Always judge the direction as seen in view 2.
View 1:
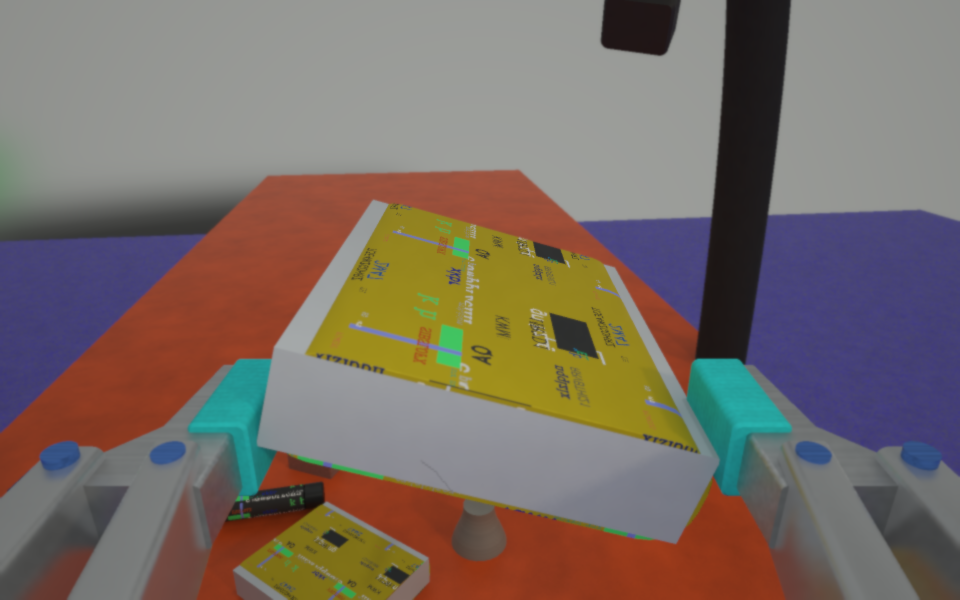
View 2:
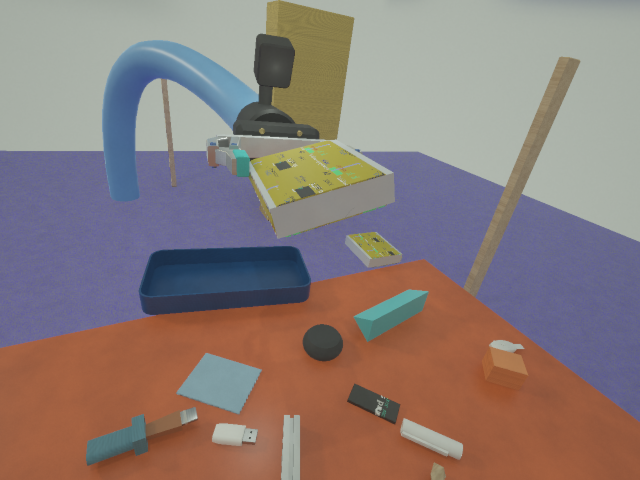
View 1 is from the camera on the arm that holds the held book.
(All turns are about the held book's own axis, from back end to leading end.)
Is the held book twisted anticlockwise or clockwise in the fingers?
Anticlockwise
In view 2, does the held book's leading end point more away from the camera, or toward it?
Toward
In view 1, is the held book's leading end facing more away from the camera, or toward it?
Away
